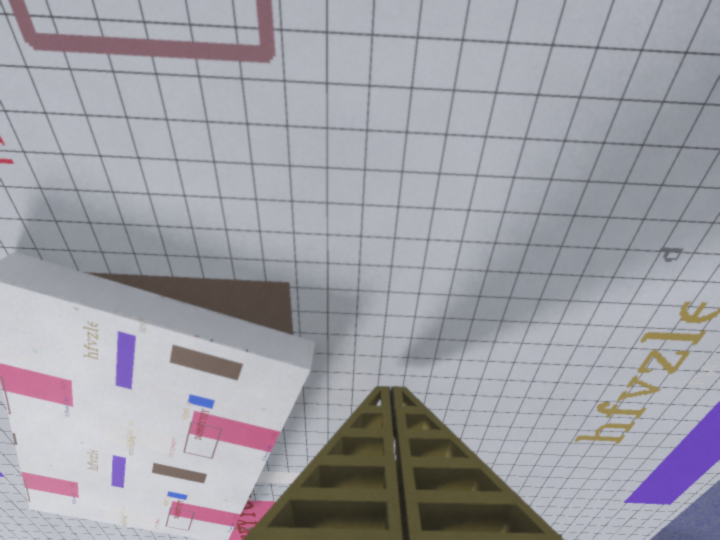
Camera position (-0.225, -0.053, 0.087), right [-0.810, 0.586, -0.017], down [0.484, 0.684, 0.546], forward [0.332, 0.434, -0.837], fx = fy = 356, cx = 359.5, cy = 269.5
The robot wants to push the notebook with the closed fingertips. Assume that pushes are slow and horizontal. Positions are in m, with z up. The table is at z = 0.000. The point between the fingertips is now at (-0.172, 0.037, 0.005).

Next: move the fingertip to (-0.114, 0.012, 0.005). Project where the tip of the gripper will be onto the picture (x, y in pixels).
(224, 412)

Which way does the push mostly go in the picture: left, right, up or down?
left

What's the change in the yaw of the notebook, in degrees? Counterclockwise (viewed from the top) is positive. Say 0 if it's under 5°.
14
